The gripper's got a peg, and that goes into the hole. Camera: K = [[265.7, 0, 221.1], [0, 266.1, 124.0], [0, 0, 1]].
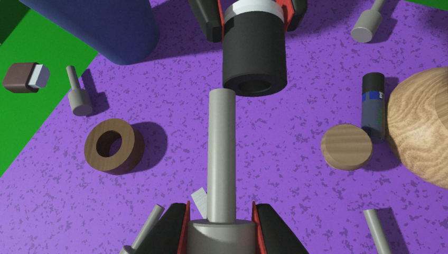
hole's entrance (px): (254, 86)
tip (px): (222, 93)
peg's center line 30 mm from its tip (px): (221, 205)
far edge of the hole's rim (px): (253, 92)
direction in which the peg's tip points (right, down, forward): [0.01, -0.97, 0.25]
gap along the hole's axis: 2.4 mm
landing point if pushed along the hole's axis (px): (222, 85)
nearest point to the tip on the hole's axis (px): (254, 94)
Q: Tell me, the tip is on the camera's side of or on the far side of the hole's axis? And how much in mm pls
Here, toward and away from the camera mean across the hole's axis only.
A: camera's side, 1.2 mm
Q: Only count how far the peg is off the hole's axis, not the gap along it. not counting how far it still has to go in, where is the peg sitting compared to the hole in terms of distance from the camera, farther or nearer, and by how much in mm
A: nearer, 1.2 mm
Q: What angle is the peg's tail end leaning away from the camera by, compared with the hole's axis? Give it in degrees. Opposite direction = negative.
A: -1
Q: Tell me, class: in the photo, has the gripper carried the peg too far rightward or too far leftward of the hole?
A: It has carried it too far leftward.
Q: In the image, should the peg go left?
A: No
